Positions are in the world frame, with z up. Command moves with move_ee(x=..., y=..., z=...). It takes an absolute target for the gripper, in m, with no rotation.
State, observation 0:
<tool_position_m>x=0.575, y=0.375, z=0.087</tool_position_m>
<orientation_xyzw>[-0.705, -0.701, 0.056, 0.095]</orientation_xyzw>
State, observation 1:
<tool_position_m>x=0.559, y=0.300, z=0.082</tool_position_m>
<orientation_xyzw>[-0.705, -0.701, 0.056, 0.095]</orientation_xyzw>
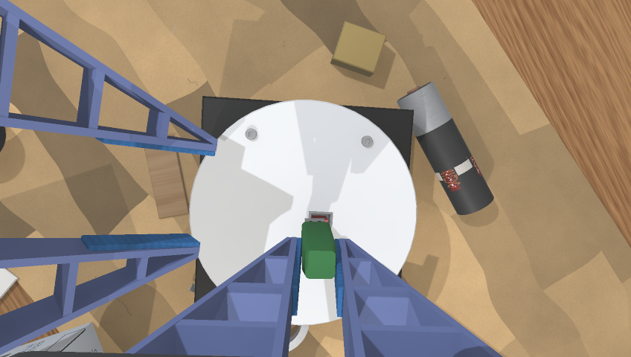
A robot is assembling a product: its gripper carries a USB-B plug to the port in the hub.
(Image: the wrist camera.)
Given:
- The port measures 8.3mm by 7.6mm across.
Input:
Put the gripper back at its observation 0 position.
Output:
move_ee(x=0.575, y=0.375, z=0.087)
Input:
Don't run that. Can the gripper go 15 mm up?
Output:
move_ee(x=0.559, y=0.300, z=0.097)
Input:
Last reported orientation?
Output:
[-0.705, -0.701, 0.056, 0.095]
